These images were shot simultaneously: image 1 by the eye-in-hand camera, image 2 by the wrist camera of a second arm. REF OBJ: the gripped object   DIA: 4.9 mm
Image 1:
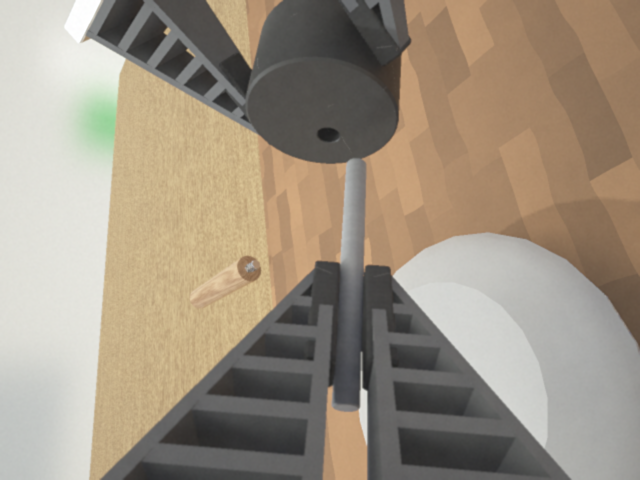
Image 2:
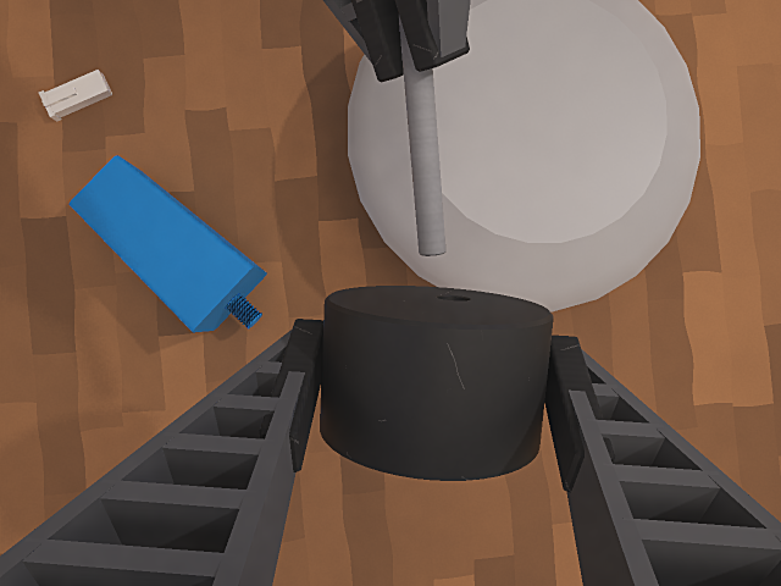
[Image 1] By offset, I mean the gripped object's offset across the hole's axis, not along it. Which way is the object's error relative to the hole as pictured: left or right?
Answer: Right

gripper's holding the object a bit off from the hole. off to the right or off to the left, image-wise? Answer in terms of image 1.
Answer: to the right

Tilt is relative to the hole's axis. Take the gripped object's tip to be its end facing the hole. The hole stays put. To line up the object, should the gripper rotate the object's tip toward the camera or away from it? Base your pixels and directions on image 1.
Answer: Rotate the tip 10° toward the camera.

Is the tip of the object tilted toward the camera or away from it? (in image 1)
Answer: away

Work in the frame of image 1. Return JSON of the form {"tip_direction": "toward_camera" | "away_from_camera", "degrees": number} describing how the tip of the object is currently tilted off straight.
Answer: {"tip_direction": "away_from_camera", "degrees": 10}

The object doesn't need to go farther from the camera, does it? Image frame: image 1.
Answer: No, it doesn't.
